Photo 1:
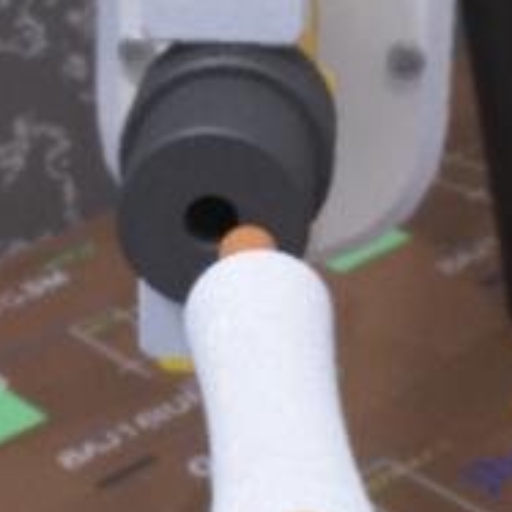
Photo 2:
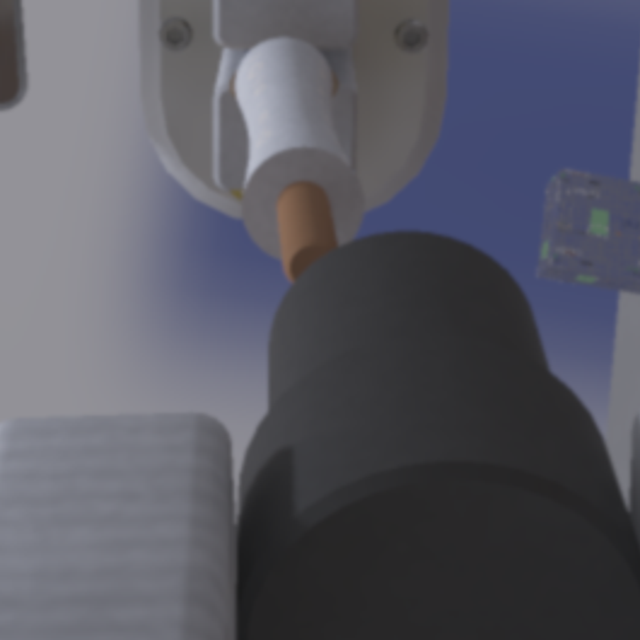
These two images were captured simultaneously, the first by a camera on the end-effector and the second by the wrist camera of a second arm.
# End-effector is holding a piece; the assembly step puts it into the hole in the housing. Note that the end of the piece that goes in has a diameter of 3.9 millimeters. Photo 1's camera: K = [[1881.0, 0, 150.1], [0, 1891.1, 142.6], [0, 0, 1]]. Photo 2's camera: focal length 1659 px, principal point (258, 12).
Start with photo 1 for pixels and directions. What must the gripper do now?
Tilt the piece's tail end 7° left and 3° farther from the camera, pivoting on its tip. Shift the piece 3 mm left and 5 mm farther from the camera. Then guide it straight in.
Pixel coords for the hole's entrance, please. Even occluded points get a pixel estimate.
(211, 222)
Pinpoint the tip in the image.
(247, 249)
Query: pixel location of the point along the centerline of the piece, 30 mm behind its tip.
(280, 454)
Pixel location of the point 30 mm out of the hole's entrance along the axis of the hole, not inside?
(170, 402)
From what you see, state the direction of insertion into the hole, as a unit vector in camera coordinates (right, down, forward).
[0.11, -0.33, 0.94]
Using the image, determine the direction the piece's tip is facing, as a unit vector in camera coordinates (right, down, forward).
[-0.01, -0.30, 0.95]
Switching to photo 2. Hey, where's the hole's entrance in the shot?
(402, 347)
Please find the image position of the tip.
(312, 267)
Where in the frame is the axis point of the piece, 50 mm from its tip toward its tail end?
(282, 72)
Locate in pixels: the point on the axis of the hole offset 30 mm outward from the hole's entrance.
(369, 129)
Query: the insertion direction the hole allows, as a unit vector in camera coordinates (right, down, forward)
[0.00, 0.34, -0.94]
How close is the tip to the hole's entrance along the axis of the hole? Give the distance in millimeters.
16 mm
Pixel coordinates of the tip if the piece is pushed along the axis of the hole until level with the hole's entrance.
(321, 407)
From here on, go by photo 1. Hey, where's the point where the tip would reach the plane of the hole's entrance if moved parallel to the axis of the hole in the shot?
(261, 166)
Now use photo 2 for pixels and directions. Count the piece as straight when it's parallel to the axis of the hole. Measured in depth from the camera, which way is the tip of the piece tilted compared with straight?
Toward the camera
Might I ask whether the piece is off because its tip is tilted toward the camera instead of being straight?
Yes
